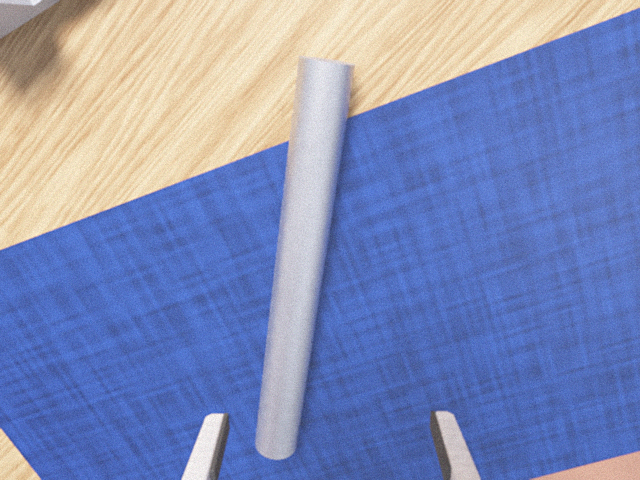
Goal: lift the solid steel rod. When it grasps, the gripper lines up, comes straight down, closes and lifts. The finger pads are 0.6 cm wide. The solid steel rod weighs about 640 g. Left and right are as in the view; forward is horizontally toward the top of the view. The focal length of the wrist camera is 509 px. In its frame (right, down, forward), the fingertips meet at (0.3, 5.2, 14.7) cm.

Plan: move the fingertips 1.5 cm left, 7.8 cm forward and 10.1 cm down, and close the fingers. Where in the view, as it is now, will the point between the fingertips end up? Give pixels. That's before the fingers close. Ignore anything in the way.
(290, 98)

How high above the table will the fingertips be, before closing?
1.0 cm

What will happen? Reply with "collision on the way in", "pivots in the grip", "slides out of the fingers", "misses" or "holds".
pivots in the grip

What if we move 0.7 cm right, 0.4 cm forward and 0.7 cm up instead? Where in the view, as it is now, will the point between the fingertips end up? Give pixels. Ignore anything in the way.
(355, 427)
